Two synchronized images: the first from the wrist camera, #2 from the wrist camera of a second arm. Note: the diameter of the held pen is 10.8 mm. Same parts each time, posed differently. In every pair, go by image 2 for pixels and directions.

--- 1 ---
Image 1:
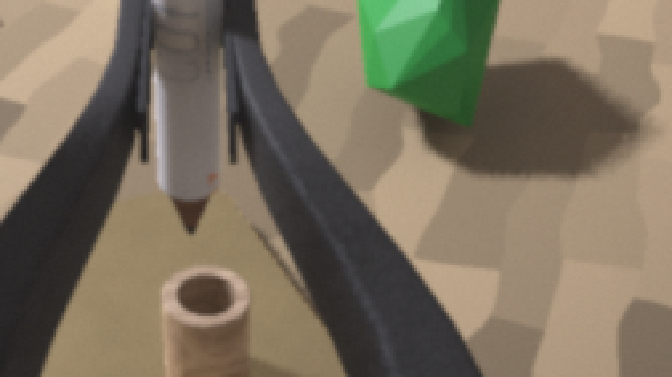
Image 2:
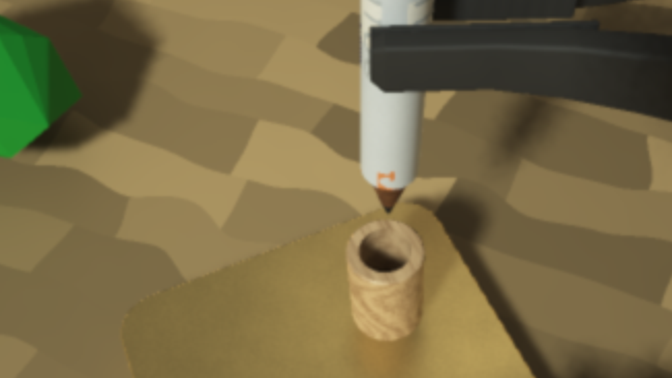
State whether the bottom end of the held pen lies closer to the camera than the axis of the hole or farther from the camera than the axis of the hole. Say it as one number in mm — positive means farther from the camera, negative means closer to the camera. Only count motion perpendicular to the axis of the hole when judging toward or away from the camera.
-2.8

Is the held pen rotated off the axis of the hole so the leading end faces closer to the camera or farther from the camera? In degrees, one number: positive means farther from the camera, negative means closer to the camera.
0.1

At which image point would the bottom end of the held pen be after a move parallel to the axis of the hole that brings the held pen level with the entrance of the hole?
x=389, y=260

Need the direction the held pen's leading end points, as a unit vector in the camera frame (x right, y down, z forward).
[-0.01, 0.57, 0.82]

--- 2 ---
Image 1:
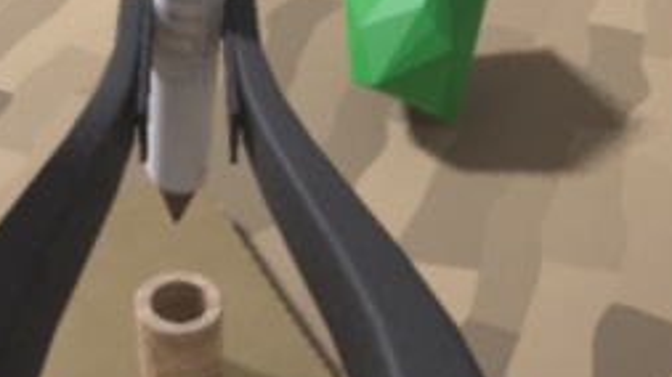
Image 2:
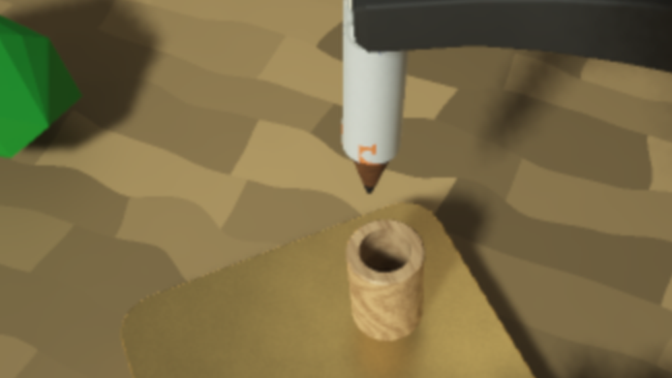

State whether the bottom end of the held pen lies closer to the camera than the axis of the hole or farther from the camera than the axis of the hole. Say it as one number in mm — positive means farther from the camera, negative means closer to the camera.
-0.1

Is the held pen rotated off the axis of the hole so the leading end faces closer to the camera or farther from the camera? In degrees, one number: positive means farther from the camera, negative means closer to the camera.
-3.2

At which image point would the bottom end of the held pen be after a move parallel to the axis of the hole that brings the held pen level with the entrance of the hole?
x=373, y=251

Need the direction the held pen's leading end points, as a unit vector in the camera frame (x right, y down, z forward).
[-0.03, 0.62, 0.79]

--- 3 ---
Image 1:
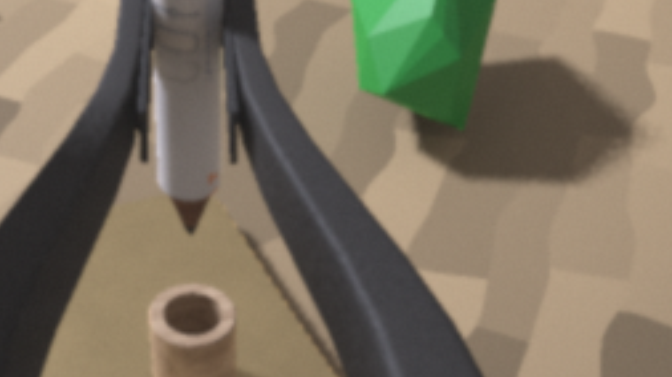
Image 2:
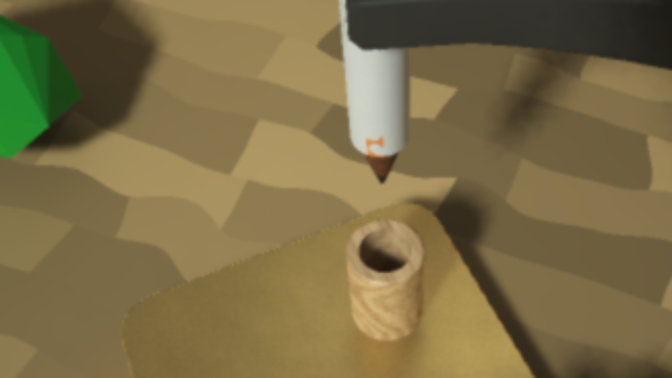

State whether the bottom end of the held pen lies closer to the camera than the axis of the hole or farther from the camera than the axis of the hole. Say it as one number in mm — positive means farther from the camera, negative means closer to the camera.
0.0

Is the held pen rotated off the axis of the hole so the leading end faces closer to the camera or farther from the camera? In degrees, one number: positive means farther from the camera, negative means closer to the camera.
0.0

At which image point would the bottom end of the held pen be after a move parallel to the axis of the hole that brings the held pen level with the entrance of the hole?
x=385, y=250

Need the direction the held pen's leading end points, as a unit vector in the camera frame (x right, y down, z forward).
[0.04, 0.57, 0.82]
